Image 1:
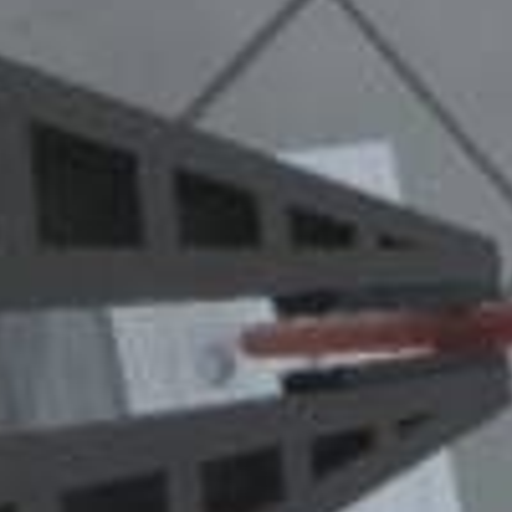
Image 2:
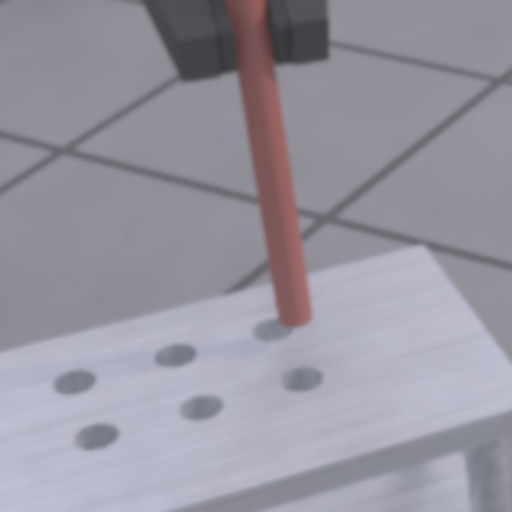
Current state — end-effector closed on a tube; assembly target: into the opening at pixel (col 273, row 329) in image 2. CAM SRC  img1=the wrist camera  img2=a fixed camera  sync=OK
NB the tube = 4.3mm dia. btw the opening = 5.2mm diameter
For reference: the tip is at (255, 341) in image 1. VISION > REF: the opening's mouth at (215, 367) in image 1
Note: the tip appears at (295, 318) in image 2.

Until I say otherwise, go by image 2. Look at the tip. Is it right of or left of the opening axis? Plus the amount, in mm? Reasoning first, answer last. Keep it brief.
Tip at (295, 318), opening at (273, 329)
Gap along the axis ≈ 3.3 mm
Pushed straight in, it lands at (298, 340)
Its miss has a component of 24.0 px right
Scale that way ≈ 8.13 px/mm
Offset = 24.0 / 8.13 = 3.0 mm
Answer: Right, 3.0 mm
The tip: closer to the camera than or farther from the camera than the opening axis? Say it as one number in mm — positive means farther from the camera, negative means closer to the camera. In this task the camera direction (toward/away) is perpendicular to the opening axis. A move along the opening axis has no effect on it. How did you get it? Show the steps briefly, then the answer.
Image 2: tip at (295, 318), opening at (273, 329)
Image 1: tip at (255, 341), opening at (215, 367)
Let g be the gap along the axis, d the offset away from image 2's camera, and s the offset to the right in image 2
s ≈ 3.0 mm
In image 2 it looks 1.0 mm out along the axis: 0.84 g + 0.54 d = 1.0
In image 1 it looks 4.7 mm out along the axis: 0.47 g - 0.88 d + 0.06 s = 4.7
Solving: g = 3.3 mm, d = -3.4 mm
Answer: -3.4
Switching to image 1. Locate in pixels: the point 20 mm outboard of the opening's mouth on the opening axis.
(307, 360)
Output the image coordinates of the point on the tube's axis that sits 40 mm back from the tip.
(463, 327)
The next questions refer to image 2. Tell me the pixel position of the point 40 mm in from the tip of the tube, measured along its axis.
(249, 28)
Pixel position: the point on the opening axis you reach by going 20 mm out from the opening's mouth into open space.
(252, 193)
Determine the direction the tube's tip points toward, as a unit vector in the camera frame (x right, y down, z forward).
[0.02, 0.86, 0.51]
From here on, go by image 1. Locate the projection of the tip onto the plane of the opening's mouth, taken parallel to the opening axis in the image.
(241, 342)
